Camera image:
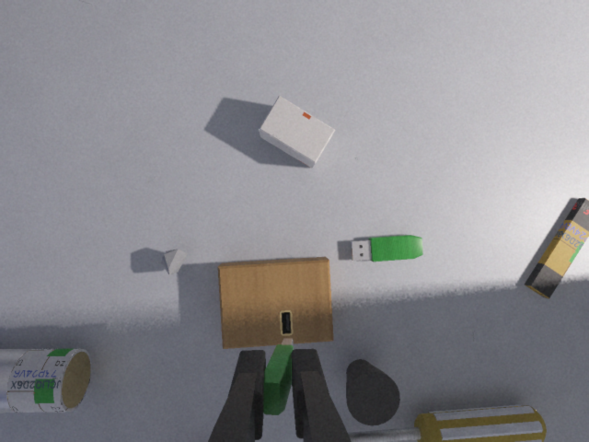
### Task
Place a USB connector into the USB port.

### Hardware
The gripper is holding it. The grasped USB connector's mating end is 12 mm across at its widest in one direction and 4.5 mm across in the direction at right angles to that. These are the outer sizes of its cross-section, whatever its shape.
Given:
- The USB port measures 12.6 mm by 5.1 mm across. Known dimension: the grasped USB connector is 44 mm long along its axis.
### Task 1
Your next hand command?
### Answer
Tilt the USB connector's rear end 9.1 deg to the right, pivoting on its tip. Twist it 2.9 deg anticlockwise, as seen from its rear end. Then push it straight in.
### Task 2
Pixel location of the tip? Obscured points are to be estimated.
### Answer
[288, 351]
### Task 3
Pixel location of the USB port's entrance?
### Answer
[286, 323]
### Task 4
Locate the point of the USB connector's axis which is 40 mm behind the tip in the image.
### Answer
[273, 393]
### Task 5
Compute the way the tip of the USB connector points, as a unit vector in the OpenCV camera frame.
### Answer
[0.11, -0.01, 0.99]
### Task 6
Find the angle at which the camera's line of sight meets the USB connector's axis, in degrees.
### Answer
21.5 deg
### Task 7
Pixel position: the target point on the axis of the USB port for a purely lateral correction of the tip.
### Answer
[288, 351]
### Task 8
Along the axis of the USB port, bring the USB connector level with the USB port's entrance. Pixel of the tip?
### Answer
[286, 322]
